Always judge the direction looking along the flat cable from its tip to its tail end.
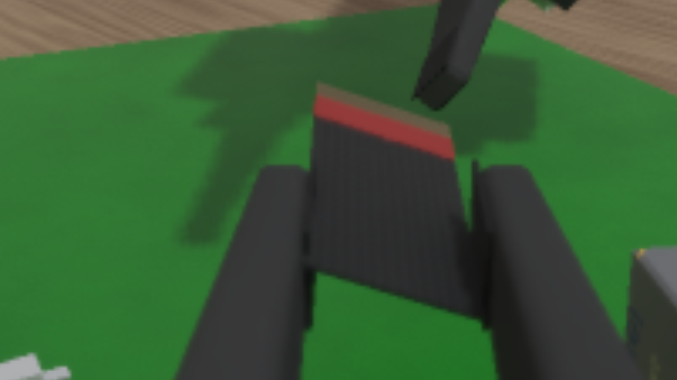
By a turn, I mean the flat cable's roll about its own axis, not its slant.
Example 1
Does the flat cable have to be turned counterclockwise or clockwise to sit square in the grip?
clockwise
